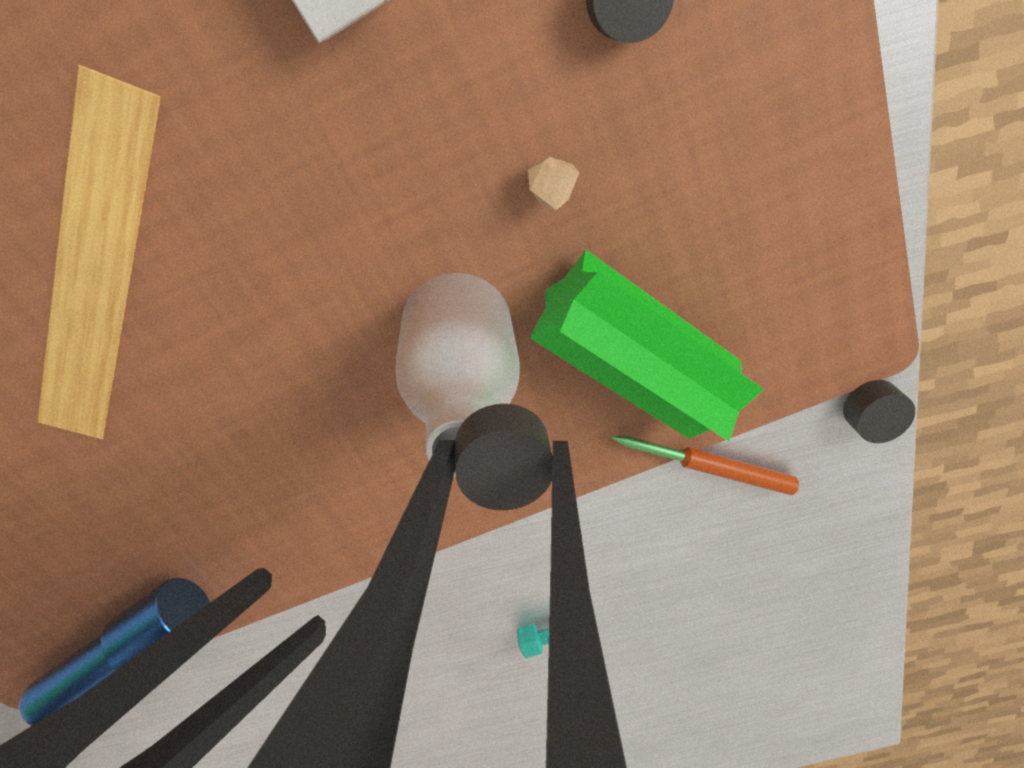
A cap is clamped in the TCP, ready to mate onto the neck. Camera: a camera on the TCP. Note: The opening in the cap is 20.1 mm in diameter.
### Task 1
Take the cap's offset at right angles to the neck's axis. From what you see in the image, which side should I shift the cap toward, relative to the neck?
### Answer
The left
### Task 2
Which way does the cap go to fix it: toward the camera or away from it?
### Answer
Away from the camera, 7.5 mm.
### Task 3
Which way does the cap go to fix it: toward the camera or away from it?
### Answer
Away from the camera, 7.5 mm.
